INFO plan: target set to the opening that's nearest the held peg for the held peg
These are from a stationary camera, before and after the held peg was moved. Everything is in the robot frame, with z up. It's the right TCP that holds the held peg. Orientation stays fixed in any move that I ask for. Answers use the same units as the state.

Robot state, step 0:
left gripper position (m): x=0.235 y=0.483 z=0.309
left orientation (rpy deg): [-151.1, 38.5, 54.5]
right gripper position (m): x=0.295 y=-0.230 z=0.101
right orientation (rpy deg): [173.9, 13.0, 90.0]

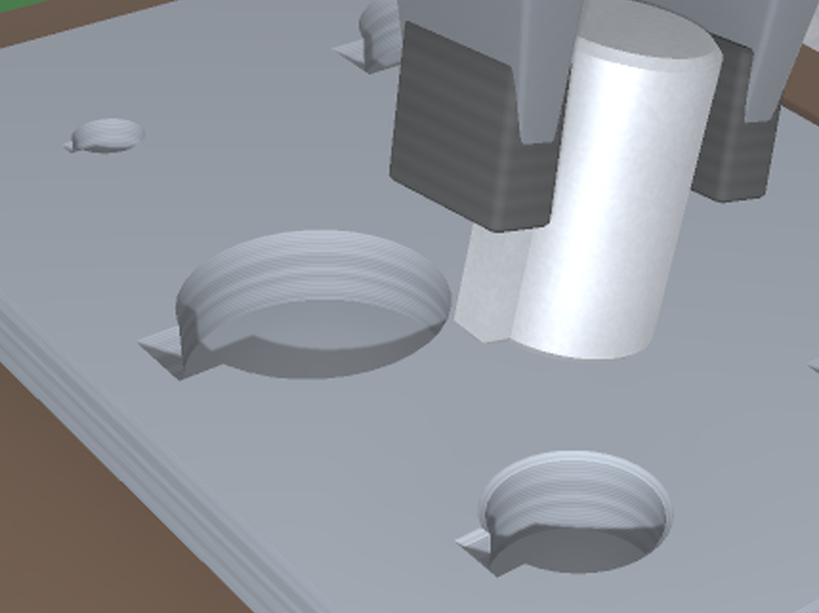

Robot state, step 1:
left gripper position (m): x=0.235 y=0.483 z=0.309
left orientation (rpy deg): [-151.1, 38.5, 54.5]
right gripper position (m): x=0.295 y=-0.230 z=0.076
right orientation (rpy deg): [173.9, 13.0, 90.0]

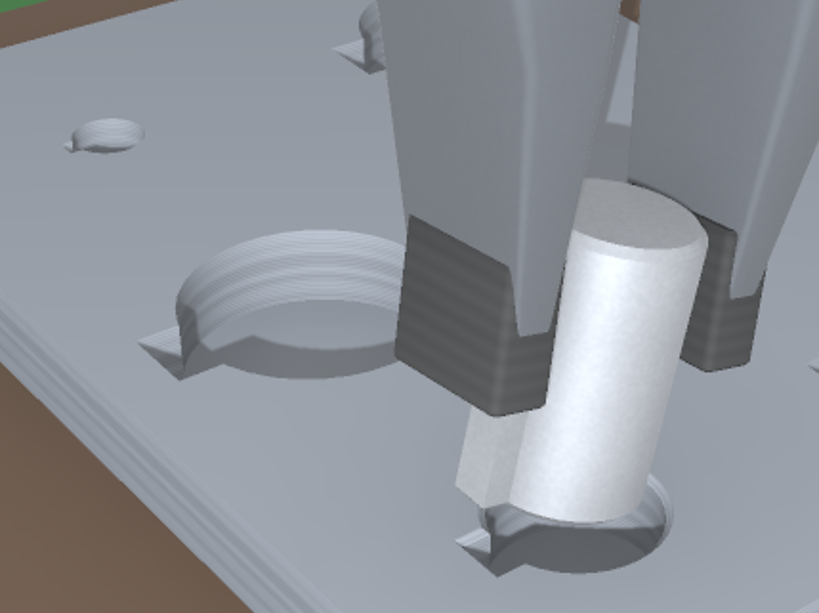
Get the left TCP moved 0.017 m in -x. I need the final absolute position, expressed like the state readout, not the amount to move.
x=0.218 y=0.483 z=0.309
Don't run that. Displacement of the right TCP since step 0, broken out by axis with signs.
x=0.000 y=0.000 z=-0.025
